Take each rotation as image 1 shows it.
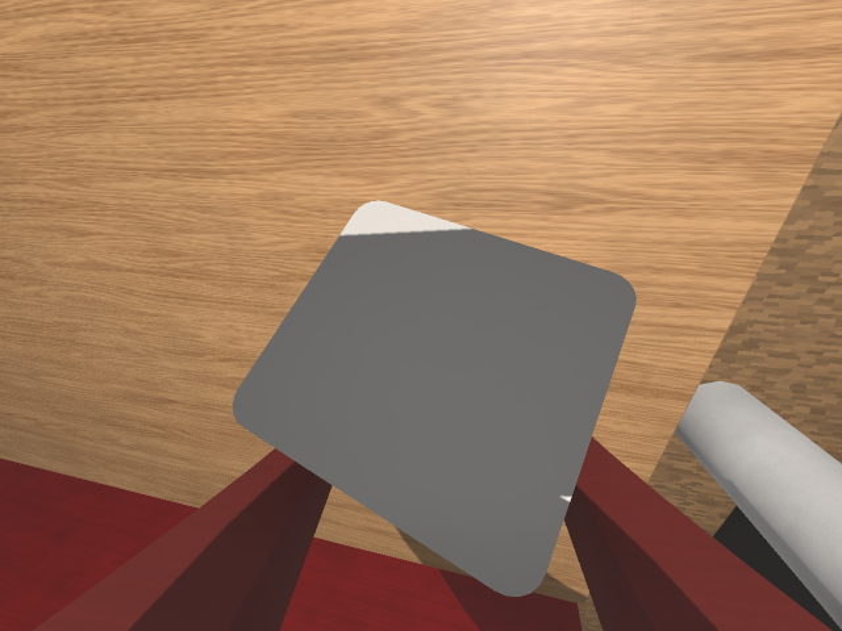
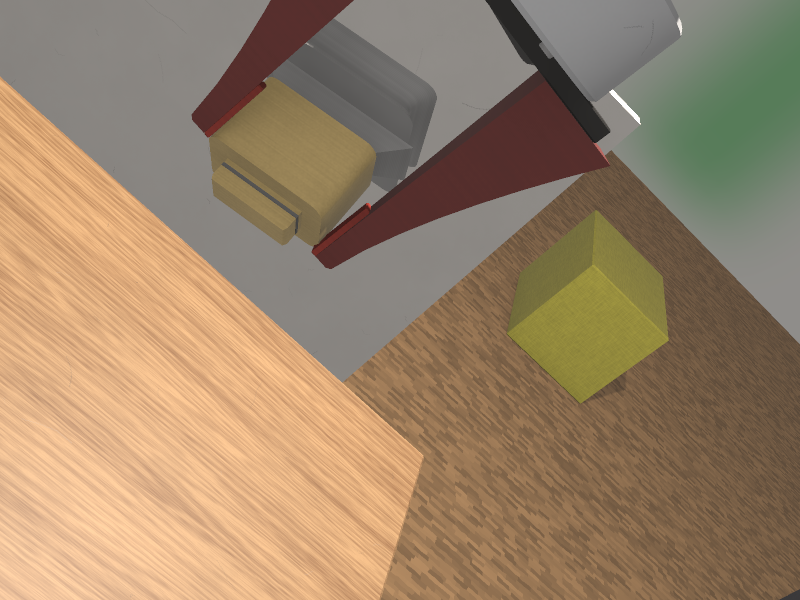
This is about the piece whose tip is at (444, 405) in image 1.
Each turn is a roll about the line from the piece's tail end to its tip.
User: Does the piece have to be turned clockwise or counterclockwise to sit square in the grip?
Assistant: counterclockwise
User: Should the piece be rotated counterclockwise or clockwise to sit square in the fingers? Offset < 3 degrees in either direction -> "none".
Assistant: counterclockwise
